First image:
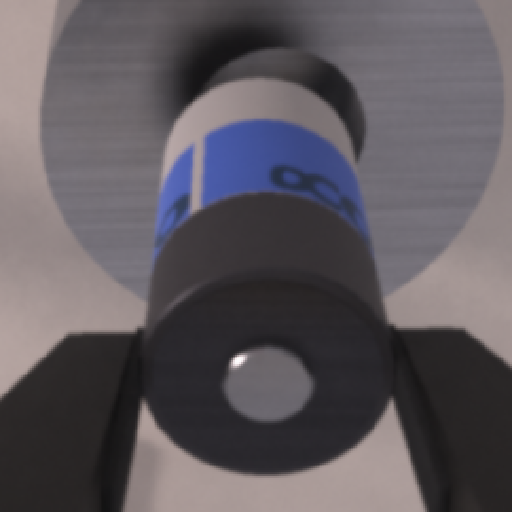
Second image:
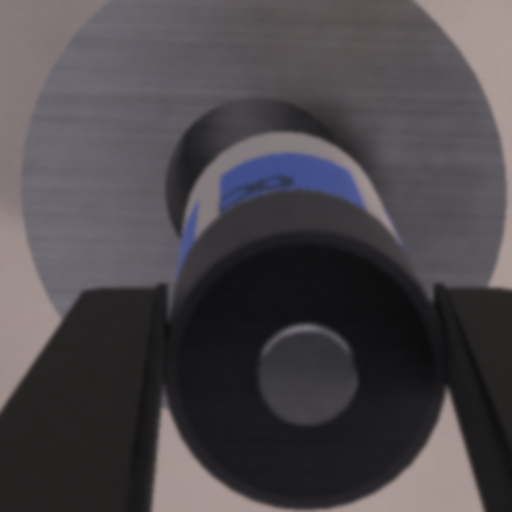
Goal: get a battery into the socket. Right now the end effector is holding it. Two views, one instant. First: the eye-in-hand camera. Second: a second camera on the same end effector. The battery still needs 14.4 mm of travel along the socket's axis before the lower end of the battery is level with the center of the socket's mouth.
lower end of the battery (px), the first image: (258, 166)
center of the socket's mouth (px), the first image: (276, 134)
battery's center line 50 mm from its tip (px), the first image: (268, 379)
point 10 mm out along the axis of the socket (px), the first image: (284, 163)
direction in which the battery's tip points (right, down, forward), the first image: [-0.01, -0.52, 0.86]
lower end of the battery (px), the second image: (283, 230)
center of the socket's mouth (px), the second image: (258, 190)
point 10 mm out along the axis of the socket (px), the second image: (254, 207)
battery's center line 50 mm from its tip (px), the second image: (306, 371)
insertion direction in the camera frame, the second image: [0.08, -0.01, 1.00]
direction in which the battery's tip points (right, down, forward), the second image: [0.00, -0.01, 1.00]
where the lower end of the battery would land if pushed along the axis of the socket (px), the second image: (286, 204)
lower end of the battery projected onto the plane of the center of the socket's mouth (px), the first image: (249, 124)

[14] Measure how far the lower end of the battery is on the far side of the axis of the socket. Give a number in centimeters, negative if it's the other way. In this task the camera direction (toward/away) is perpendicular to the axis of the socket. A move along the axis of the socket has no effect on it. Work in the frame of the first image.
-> -0.3

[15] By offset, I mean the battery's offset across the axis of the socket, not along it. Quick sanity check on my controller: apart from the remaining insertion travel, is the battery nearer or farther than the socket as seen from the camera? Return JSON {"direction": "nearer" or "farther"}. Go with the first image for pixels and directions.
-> {"direction": "nearer"}

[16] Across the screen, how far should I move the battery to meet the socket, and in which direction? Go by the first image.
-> 4 mm to the right

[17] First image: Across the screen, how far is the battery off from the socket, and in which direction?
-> 4 mm to the left

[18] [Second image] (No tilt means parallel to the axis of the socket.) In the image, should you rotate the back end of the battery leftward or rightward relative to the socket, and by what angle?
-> Leftward, 4°

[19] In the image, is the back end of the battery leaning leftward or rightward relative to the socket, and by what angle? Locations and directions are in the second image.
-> Rightward, 4°

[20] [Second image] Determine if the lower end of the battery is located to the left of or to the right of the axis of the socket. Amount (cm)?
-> right, 0.4 cm

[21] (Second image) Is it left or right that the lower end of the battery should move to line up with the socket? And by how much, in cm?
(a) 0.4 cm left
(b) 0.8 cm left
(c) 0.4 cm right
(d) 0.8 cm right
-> a
